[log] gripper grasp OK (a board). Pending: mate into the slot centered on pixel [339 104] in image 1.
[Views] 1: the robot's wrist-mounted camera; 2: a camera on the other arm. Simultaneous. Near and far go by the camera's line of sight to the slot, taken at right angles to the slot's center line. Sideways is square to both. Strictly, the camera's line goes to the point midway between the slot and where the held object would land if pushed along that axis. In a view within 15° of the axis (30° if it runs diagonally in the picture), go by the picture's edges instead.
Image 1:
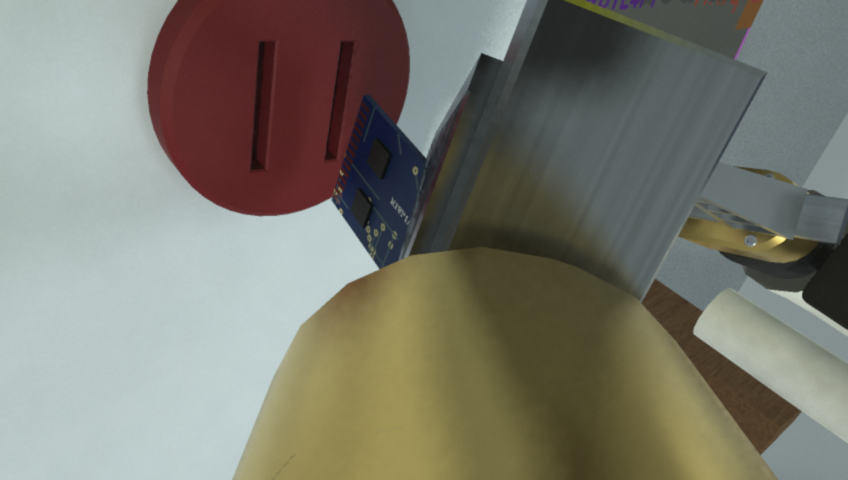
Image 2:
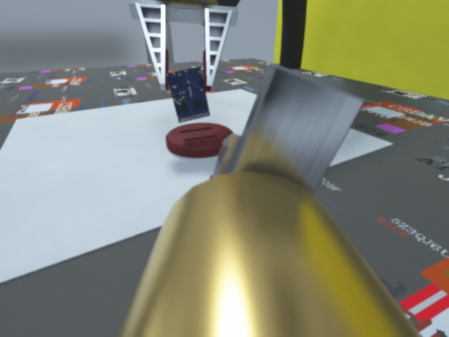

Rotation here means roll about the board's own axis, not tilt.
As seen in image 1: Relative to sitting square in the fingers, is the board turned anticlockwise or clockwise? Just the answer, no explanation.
anticlockwise

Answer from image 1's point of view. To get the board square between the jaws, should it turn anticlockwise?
no

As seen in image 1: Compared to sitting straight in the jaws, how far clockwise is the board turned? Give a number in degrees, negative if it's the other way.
-9

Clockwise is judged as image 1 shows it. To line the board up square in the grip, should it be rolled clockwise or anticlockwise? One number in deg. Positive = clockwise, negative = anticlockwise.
9
